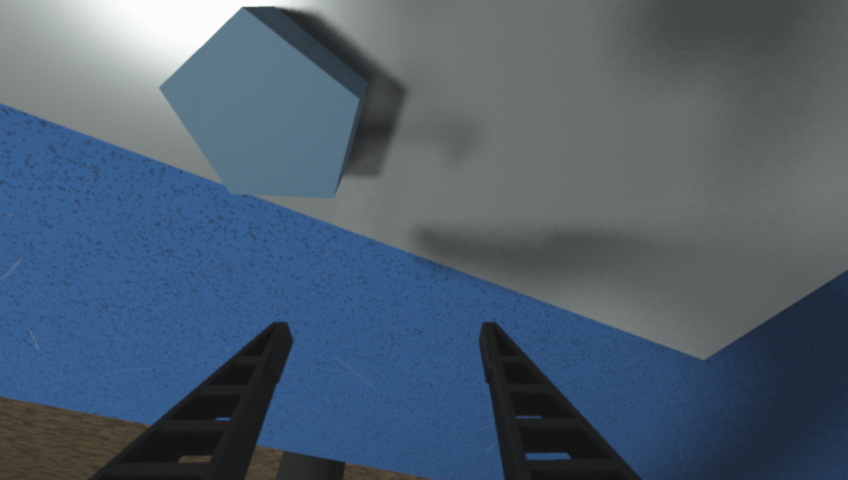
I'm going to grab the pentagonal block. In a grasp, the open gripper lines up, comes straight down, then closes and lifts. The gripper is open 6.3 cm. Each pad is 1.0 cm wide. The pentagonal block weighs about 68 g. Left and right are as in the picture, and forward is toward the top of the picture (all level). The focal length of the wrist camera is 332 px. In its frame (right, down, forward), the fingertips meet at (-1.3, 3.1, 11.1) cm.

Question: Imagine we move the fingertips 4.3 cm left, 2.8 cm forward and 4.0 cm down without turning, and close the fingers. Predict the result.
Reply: The fingers miss it, and close on air.

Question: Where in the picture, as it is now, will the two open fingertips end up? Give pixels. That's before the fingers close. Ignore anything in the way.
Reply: (193, 199) and (360, 201)

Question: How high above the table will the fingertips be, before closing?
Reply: 3.4 cm

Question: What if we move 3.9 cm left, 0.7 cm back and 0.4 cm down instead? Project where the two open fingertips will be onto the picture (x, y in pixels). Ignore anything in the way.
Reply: (188, 336) and (367, 336)

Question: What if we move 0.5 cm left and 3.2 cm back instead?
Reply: (297, 385) and (459, 384)

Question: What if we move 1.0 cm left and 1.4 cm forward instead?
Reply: (246, 302) and (451, 302)

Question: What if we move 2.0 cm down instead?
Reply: (307, 288) and (472, 289)

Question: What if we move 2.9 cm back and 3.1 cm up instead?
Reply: (280, 475) and (486, 473)

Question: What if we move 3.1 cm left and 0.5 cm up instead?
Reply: (187, 346) and (386, 346)
